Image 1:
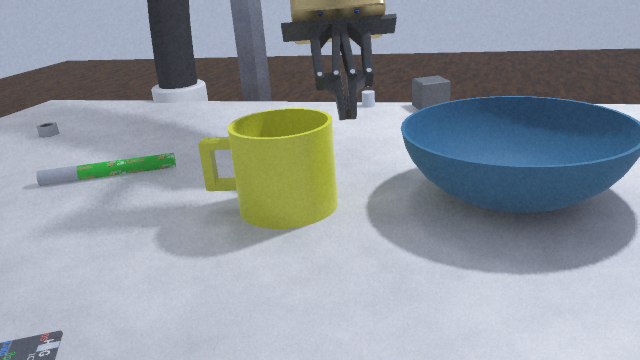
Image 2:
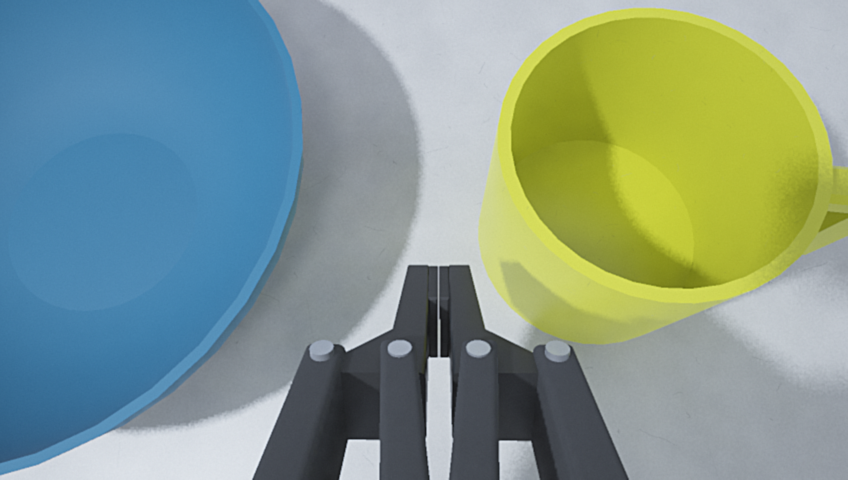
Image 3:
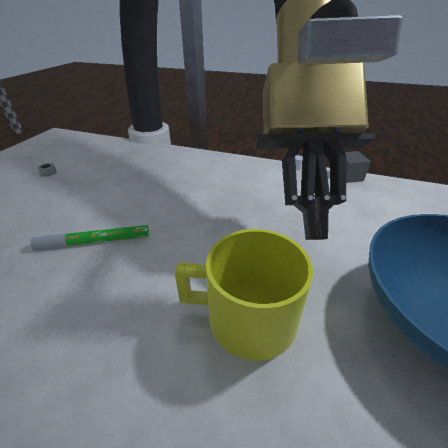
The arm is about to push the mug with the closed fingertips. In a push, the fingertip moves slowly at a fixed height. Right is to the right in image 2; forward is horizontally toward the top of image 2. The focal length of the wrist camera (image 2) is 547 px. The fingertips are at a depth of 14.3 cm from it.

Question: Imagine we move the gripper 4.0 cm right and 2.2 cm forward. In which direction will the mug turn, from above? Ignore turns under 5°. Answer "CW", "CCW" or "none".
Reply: none
